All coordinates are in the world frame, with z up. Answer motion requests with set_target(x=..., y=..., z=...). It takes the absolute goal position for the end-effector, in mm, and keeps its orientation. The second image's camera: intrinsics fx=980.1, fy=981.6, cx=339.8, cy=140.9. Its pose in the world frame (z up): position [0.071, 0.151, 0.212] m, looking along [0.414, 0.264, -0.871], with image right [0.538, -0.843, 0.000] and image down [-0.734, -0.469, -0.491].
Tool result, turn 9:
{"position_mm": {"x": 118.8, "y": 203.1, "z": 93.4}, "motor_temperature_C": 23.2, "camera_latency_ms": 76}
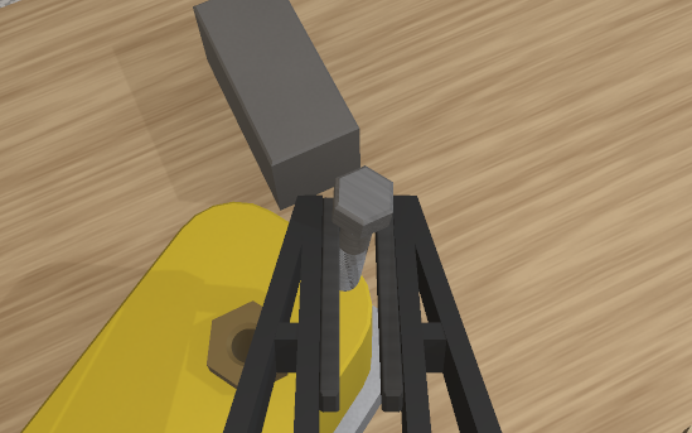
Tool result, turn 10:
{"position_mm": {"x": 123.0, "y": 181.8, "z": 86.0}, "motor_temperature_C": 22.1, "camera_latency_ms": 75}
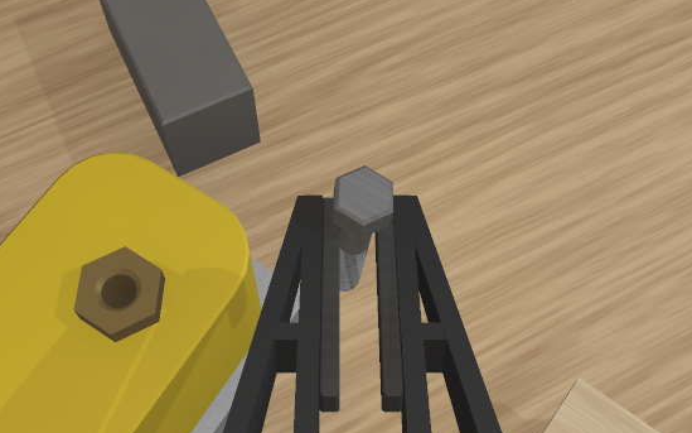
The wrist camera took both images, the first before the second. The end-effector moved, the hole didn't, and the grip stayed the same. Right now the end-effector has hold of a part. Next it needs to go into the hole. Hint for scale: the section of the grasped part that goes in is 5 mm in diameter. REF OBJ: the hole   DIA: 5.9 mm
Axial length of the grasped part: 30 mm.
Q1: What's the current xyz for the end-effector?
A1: {"x": 123.0, "y": 181.8, "z": 86.0}
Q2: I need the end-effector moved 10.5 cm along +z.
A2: set_target(x=123.0, y=181.8, z=191.0)
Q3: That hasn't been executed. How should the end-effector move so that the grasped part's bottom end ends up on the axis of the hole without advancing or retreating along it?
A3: set_target(x=102.7, y=212.6, z=86.0)
